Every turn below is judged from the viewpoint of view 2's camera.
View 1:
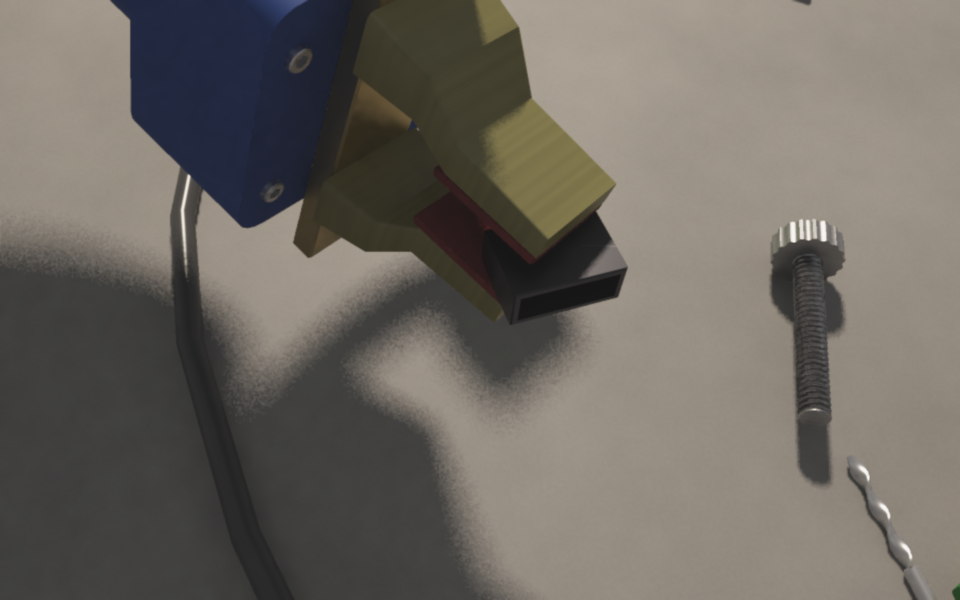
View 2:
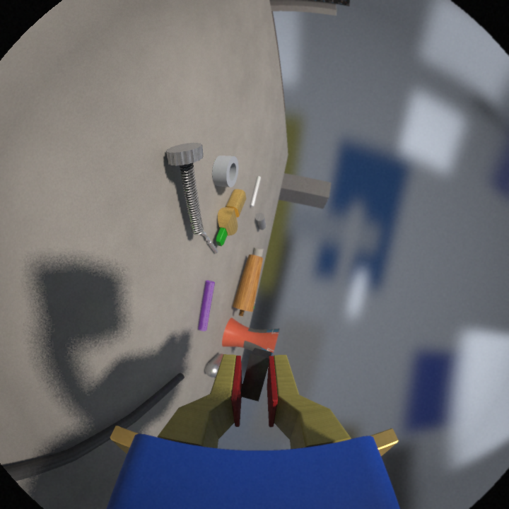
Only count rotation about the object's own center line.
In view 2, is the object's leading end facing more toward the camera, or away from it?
away
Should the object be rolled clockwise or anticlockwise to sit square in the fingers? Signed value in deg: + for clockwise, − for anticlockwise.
-13
